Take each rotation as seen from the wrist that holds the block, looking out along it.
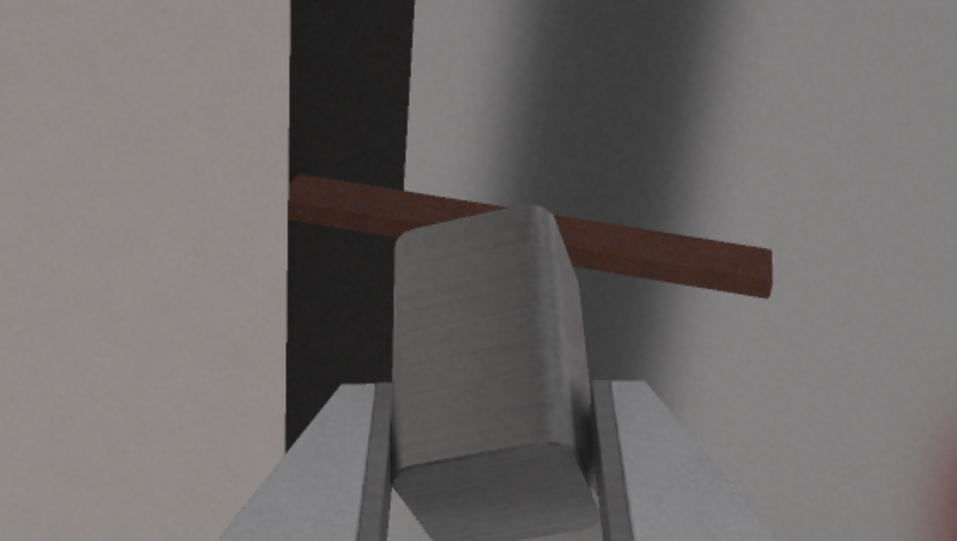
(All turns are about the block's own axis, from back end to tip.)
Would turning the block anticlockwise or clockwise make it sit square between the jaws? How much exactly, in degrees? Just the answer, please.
16° clockwise
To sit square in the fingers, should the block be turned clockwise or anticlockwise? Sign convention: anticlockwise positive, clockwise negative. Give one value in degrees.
-16
